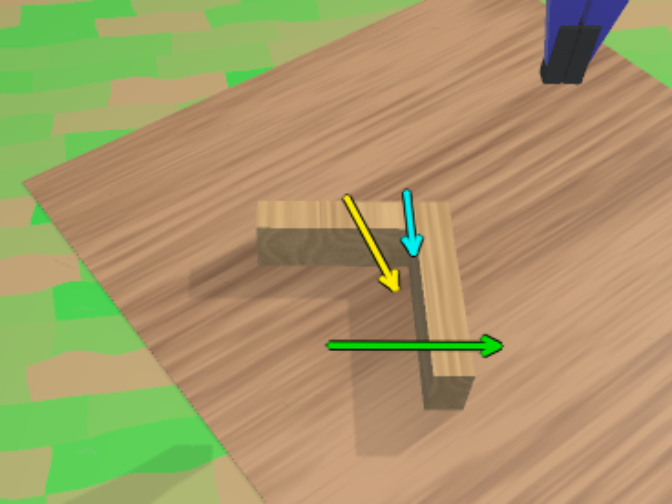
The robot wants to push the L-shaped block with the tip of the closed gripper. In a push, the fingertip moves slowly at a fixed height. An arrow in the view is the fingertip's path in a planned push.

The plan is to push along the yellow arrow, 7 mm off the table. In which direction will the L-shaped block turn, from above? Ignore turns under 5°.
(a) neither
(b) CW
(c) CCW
a
